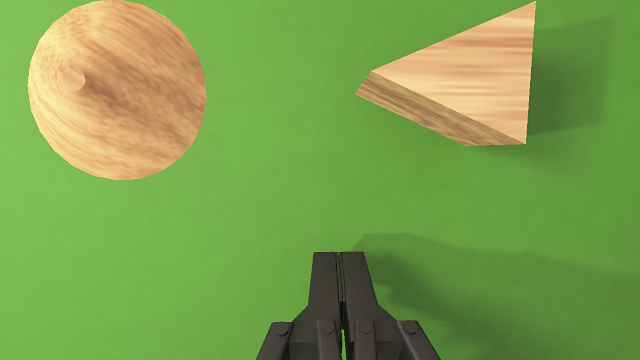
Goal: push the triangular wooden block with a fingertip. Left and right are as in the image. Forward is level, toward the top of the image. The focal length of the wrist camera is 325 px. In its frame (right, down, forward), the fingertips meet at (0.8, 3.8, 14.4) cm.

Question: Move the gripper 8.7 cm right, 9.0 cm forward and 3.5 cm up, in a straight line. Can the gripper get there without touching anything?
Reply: No.

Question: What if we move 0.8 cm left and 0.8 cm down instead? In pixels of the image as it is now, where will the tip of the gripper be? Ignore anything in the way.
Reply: (318, 260)
